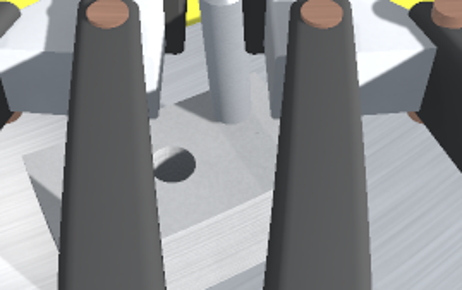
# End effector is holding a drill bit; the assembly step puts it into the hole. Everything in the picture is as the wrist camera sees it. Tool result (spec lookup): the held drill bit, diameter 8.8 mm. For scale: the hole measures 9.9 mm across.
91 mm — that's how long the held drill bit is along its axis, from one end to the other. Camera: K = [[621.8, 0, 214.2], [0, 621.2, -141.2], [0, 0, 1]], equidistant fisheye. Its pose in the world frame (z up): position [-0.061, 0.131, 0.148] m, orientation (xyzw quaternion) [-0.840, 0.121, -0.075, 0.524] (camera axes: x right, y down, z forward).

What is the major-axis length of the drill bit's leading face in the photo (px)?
31
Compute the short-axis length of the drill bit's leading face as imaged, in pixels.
25
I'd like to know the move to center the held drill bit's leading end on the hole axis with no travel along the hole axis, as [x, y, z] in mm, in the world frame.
[-16.2, -9.9, 0.0]
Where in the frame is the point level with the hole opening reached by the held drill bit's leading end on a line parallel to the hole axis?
x=231, y=115
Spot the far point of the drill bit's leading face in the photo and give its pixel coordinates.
x=231, y=98
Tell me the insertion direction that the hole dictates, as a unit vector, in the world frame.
[0.00, 0.00, -1.00]
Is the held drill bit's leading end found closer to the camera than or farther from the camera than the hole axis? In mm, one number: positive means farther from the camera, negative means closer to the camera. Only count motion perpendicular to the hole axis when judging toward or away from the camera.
+13.7
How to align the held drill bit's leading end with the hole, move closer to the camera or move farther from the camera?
Closer
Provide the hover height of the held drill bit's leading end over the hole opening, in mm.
1.7
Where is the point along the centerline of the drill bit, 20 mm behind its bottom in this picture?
x=227, y=57
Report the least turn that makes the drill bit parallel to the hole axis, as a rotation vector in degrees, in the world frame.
[-6, 6, 0]
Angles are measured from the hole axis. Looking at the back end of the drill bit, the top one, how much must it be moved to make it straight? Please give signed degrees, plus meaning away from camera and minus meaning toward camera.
+7.5°
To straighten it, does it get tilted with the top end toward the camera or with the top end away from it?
Top away
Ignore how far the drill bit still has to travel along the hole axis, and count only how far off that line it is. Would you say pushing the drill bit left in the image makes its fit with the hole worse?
No
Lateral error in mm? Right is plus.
13.1 mm
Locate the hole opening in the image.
x=172, y=164
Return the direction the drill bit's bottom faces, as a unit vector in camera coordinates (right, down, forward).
[0.07, 0.83, 0.55]
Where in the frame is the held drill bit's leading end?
x=231, y=110
